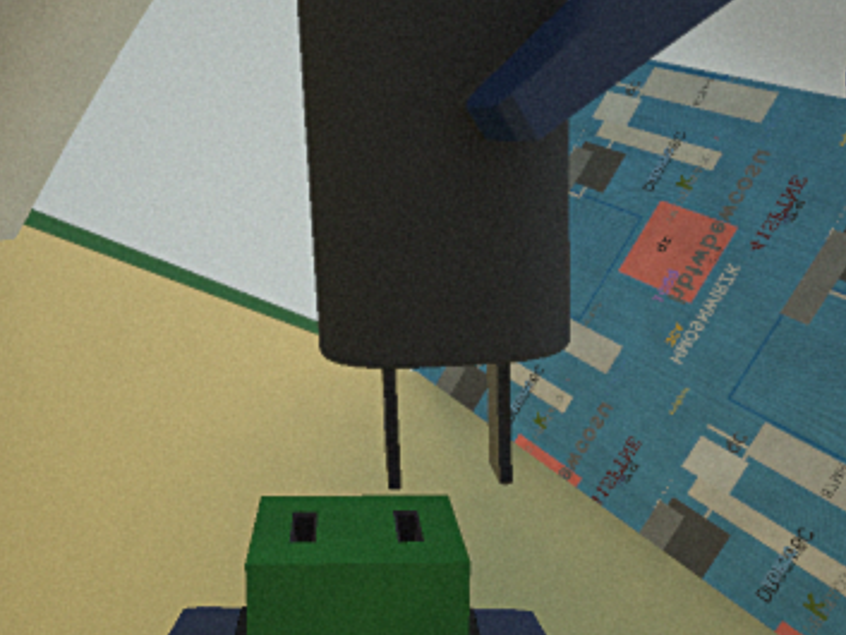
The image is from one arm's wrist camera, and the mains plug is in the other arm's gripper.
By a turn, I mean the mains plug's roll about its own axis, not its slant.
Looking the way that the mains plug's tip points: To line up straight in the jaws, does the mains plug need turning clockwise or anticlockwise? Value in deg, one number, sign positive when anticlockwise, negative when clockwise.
20
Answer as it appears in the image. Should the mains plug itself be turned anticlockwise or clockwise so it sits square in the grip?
Anticlockwise
